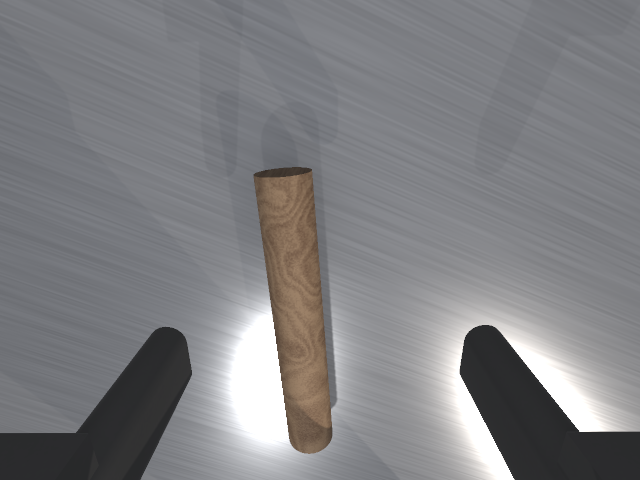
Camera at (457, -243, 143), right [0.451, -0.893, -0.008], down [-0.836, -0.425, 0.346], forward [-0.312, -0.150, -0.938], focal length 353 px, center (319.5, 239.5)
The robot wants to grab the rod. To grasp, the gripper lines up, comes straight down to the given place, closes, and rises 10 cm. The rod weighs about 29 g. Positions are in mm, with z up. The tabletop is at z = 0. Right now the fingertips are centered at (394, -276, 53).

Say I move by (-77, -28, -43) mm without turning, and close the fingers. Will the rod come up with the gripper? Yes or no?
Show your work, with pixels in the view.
Open fingertips: (222, 432) and (387, 432)
Their height above the table: 9 mm
Way in: clear.
The fingers overlap it by 12 mm from their tips.
Width at the pads: 21 mm
Once gripped, the pads press on it head-on.
Weight: about 29 g
Center of mass: (298, 322), 62 mm horizontally from the middle of where it's gripped
The pads can hold that.
Answer: Yes

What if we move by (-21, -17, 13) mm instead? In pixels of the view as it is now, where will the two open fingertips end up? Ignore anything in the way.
(205, 454) and (484, 453)
